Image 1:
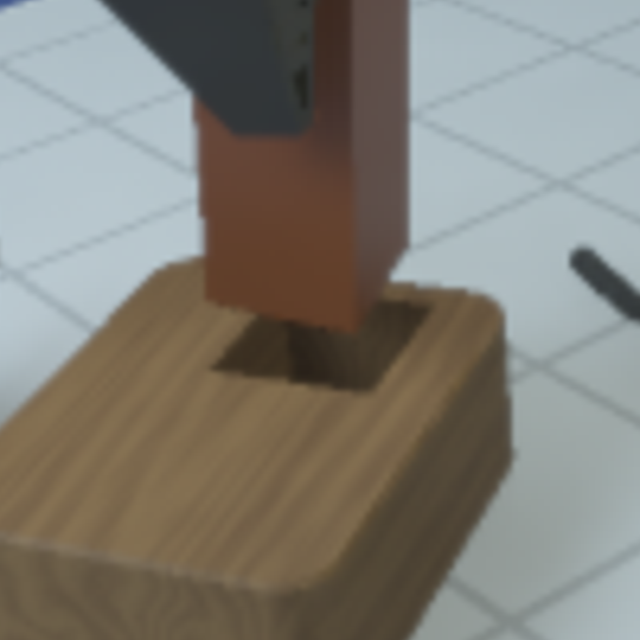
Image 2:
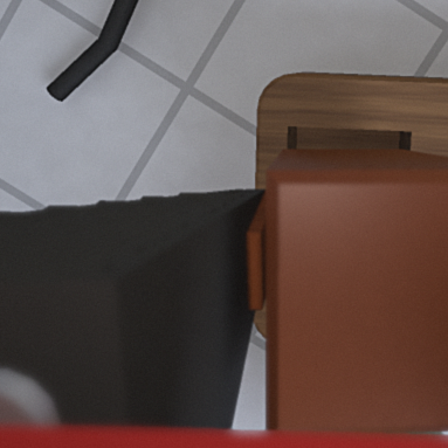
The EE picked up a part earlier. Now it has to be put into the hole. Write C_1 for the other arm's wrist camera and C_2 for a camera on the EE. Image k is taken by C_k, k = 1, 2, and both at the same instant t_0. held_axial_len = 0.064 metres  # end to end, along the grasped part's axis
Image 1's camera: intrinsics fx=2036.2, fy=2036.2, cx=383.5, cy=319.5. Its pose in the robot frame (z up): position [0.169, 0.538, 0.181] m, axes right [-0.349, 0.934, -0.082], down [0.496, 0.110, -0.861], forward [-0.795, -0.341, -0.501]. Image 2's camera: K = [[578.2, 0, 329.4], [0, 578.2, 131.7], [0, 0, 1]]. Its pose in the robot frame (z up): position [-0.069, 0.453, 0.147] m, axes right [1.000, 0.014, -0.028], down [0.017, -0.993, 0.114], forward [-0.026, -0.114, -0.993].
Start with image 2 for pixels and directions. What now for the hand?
Swing the part's rear end 4.9 deg left and 6.5 deg down in the image, pivoting on its tip. Twist it 2.1 deg clockwise, as seen from its rear end. Move the part 1.6 mm up in the image. Then guide it straight in.

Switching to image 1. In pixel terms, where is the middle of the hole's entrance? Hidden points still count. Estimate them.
[323, 337]

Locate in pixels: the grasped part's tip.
[309, 279]

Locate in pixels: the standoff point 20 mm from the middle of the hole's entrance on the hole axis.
[310, 218]

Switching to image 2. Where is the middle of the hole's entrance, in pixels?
[346, 189]

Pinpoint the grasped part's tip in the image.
[342, 207]

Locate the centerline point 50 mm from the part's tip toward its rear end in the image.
[377, 267]

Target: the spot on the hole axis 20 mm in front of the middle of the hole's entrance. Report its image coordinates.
[346, 213]

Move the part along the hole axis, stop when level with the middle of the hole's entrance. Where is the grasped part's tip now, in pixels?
[342, 197]

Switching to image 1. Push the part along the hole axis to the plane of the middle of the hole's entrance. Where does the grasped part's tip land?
[315, 333]
